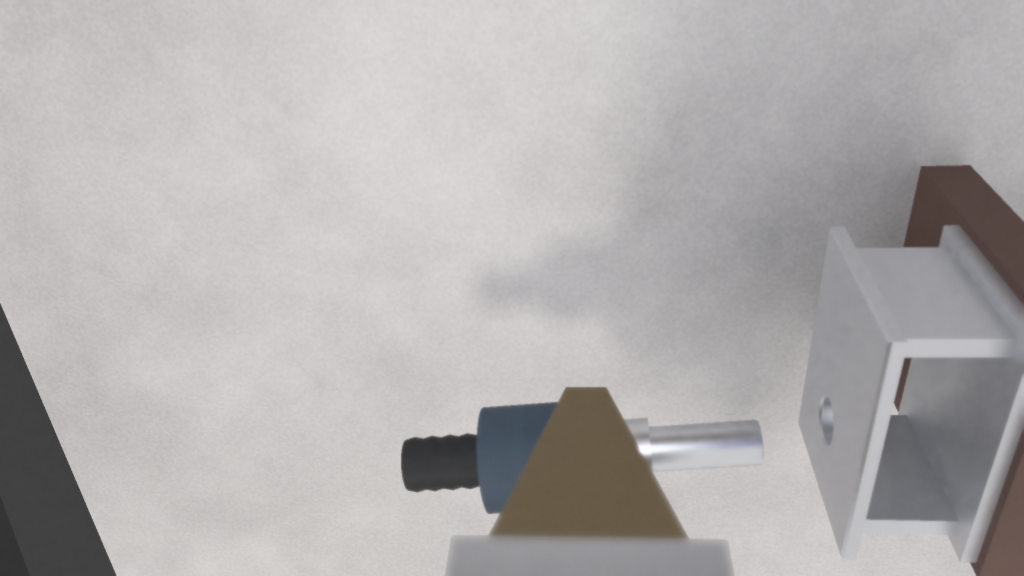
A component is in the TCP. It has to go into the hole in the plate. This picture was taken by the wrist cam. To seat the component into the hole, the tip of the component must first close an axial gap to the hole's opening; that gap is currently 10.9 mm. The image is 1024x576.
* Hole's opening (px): (826, 420)
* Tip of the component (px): (759, 442)
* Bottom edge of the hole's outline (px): (827, 444)
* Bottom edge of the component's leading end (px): (762, 465)
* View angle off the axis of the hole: 75°
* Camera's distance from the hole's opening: 14.7 cm
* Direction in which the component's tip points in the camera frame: [0.99, -0.09, -0.13]
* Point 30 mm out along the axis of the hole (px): (639, 418)
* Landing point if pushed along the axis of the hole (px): (829, 443)
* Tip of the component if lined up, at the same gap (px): (757, 419)
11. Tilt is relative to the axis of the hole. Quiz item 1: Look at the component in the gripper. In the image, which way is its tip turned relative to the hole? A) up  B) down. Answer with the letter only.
A
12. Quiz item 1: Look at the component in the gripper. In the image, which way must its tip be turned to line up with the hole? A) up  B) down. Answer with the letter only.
B
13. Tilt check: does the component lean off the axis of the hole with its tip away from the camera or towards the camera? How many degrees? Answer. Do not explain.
3° towards
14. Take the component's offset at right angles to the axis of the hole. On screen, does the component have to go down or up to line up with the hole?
Up
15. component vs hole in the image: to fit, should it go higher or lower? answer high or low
high
